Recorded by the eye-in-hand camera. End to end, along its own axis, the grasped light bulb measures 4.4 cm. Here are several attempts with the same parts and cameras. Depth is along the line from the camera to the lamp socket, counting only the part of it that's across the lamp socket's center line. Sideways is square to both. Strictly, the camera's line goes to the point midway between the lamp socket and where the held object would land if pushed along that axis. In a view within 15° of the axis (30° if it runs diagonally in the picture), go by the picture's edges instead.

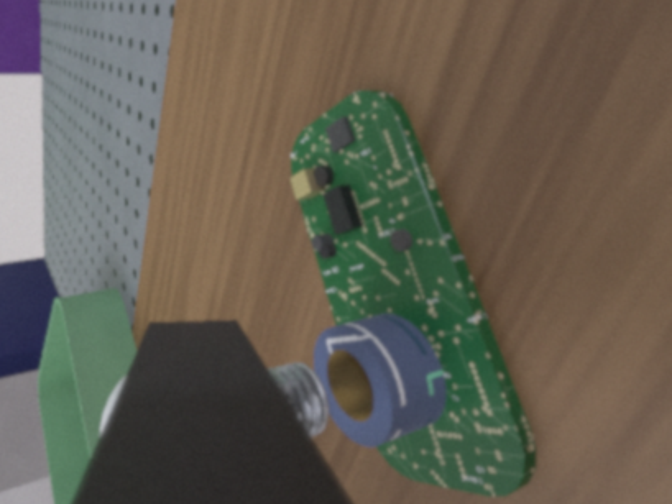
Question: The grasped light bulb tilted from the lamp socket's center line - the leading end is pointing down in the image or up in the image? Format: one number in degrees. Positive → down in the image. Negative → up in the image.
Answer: +2
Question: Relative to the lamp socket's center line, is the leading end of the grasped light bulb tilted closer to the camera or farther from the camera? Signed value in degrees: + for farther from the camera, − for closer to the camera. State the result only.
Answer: +1

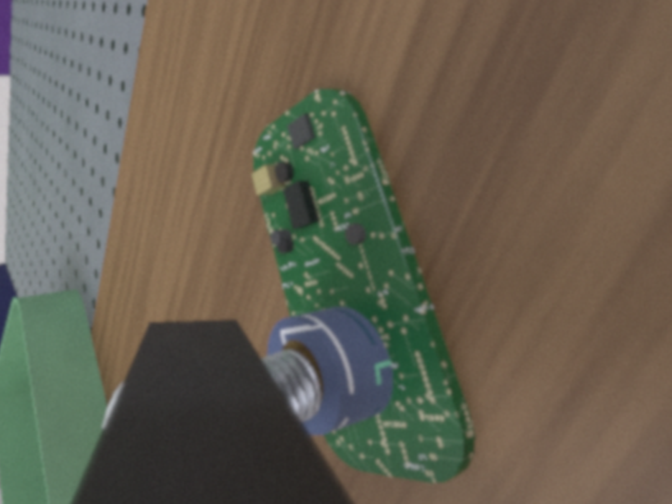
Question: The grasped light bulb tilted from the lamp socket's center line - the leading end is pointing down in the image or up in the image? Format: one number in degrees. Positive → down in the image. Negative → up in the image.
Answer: -5
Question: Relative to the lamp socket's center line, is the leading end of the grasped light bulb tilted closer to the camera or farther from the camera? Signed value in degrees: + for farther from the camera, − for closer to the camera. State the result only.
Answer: +2
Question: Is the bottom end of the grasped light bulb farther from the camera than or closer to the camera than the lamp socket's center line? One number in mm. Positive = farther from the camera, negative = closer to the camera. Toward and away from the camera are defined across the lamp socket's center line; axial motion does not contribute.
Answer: -2.3

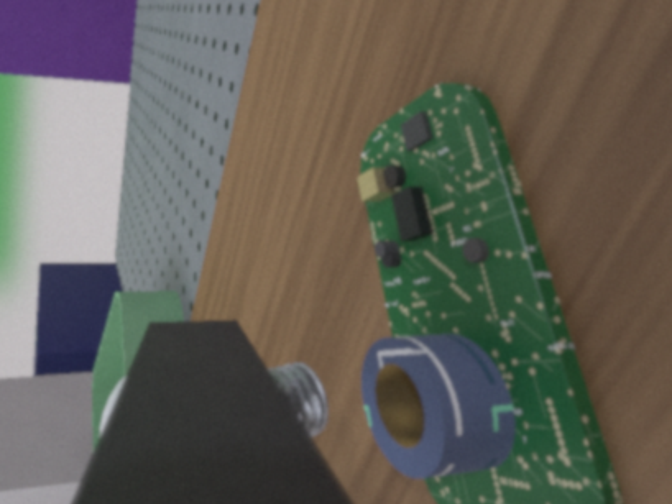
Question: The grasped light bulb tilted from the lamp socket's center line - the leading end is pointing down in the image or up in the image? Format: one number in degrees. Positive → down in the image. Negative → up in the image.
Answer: -8
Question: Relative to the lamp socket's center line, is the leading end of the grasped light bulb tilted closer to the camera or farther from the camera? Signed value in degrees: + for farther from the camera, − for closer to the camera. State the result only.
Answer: +7
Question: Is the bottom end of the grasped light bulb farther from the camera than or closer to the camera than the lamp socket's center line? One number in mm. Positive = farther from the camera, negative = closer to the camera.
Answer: +12.1

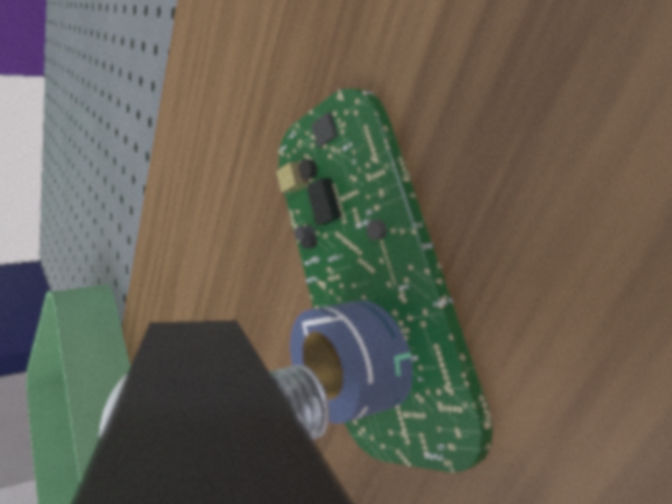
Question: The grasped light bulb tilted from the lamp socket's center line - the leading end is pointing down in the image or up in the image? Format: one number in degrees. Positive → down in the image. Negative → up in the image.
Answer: +1
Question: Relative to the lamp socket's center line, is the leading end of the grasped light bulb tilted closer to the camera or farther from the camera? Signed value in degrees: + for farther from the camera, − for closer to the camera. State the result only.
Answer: 0
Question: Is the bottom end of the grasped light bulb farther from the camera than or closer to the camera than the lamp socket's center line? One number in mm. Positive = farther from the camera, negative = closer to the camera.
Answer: -5.1

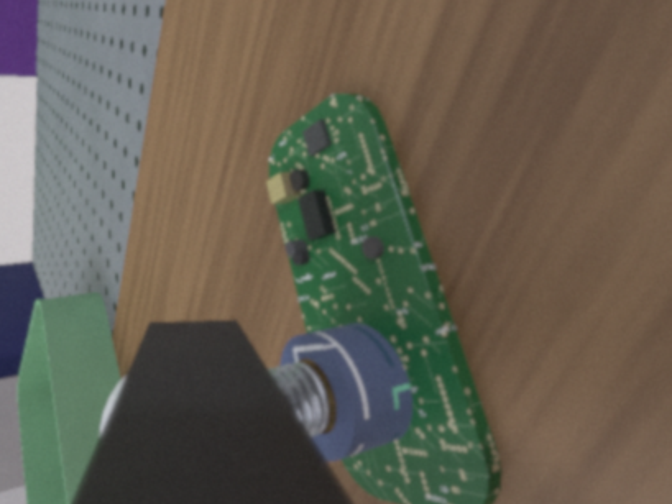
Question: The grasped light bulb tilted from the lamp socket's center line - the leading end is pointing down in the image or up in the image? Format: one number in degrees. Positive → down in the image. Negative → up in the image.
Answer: 0
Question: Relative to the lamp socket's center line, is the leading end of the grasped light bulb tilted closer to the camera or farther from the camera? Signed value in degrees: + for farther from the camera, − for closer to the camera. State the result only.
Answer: 0
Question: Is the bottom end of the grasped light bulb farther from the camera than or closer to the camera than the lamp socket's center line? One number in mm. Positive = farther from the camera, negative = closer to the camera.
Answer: 0.0

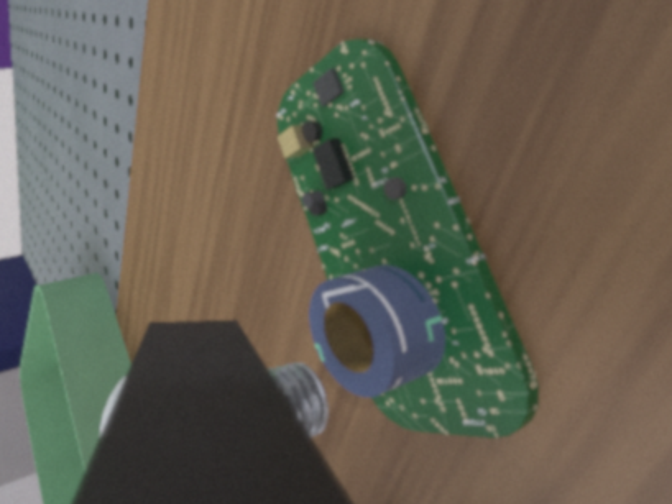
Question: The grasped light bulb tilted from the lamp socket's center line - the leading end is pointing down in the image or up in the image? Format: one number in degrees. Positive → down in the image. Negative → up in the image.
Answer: +5
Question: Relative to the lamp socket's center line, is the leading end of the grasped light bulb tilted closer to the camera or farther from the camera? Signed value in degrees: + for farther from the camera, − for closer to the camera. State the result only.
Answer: 0
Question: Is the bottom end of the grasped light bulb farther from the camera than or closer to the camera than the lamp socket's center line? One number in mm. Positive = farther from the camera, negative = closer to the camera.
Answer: +7.7

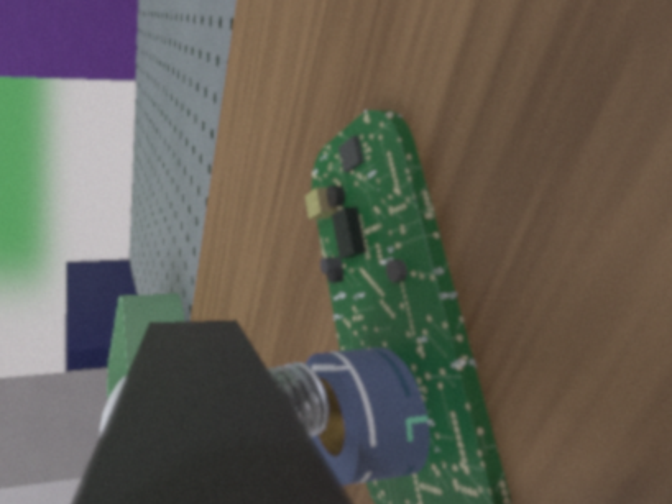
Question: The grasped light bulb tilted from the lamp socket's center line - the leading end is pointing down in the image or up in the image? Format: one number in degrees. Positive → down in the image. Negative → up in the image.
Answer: -7
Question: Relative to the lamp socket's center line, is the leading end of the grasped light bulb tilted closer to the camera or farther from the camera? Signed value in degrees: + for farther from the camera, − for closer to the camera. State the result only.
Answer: +10

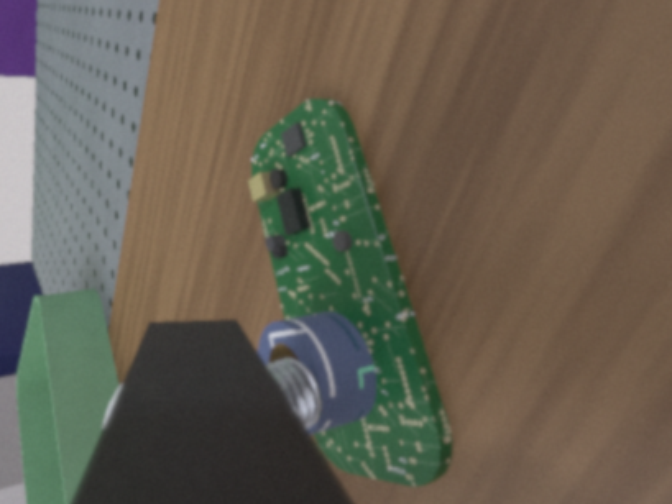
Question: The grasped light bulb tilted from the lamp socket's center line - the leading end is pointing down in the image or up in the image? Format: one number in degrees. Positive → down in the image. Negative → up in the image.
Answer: -3
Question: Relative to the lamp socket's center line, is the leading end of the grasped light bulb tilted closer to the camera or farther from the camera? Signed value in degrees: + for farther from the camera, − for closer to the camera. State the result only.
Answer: +7
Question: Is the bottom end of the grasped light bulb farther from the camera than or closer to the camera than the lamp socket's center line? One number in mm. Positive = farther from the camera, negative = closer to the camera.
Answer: -6.0
